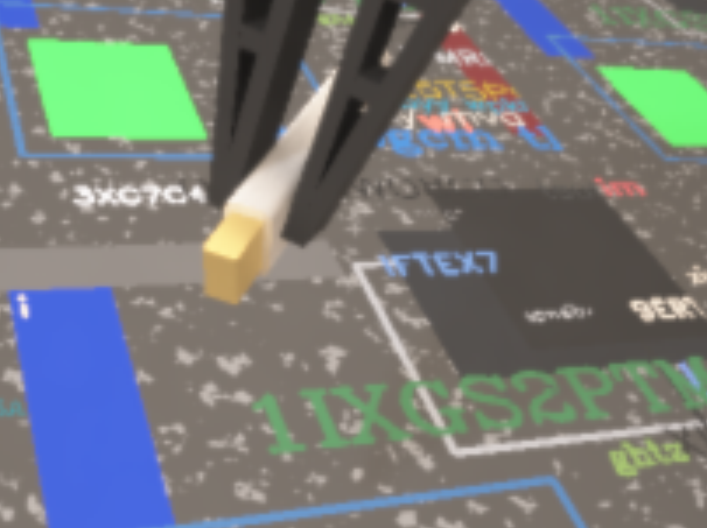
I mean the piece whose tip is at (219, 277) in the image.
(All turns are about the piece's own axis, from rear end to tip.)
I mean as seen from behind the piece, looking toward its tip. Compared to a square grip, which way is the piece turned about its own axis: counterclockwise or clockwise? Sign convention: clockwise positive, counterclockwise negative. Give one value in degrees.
8
